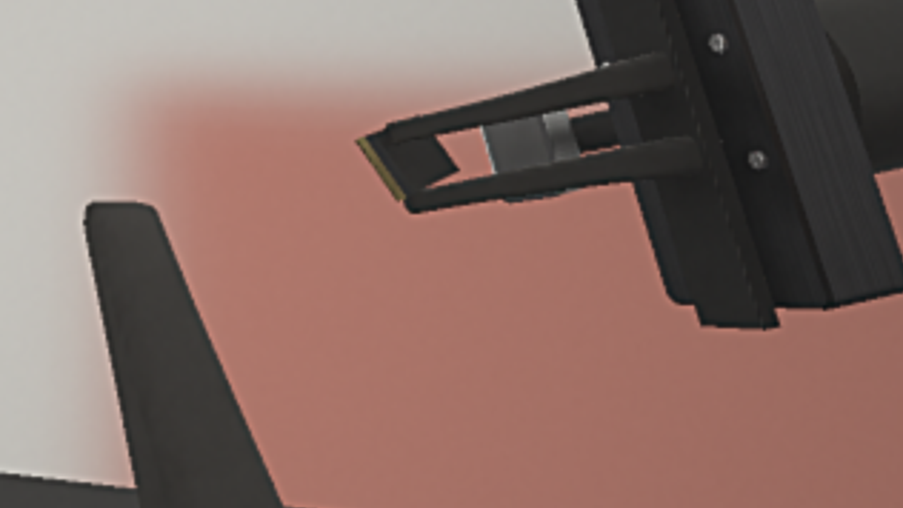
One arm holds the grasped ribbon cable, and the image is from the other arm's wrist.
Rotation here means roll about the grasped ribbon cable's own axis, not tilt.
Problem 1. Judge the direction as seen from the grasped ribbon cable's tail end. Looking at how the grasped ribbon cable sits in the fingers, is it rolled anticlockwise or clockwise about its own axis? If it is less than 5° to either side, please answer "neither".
clockwise
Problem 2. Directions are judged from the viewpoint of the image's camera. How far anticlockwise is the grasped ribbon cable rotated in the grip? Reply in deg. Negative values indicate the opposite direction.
19
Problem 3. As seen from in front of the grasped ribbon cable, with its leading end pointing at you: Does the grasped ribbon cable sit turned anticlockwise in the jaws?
yes
